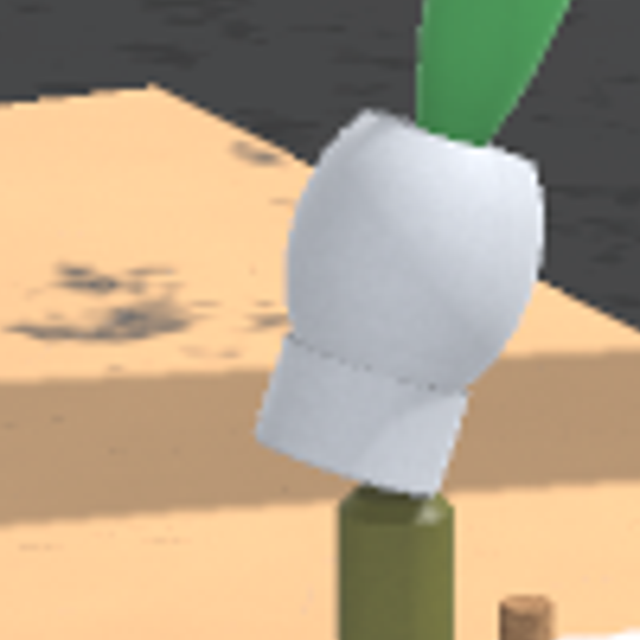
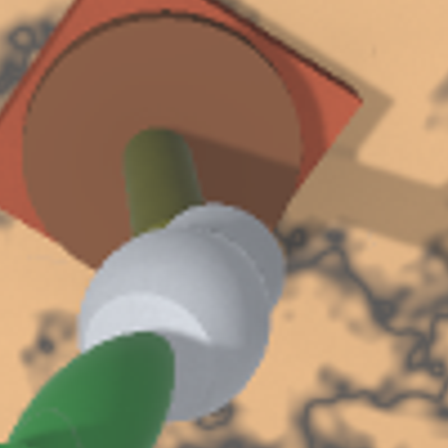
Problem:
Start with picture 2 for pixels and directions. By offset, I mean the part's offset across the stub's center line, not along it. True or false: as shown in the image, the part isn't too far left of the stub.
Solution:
True
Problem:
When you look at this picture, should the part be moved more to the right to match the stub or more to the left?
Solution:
left
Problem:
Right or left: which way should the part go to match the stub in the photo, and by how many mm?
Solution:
Left, 5 mm
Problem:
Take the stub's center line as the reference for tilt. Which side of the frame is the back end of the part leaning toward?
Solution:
Left
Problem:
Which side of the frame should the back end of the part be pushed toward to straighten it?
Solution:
Right
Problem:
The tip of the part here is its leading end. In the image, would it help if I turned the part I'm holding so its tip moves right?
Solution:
No
